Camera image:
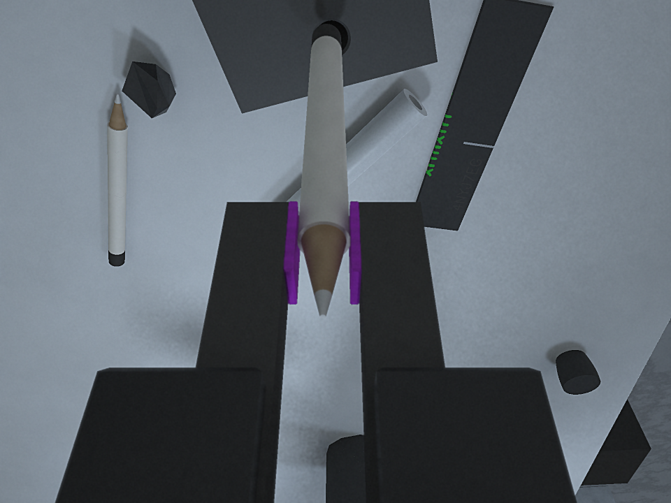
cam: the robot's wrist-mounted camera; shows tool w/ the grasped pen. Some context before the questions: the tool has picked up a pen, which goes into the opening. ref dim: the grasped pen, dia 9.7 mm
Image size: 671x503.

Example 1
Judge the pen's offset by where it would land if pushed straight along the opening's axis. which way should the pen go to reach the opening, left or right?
right

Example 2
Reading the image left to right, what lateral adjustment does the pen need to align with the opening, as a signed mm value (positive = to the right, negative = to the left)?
+1.6 mm

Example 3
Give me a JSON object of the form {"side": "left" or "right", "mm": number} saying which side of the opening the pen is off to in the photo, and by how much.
{"side": "left", "mm": 1.6}

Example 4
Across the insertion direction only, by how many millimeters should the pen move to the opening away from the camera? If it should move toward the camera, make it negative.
+2.9 mm

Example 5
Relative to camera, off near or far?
Near
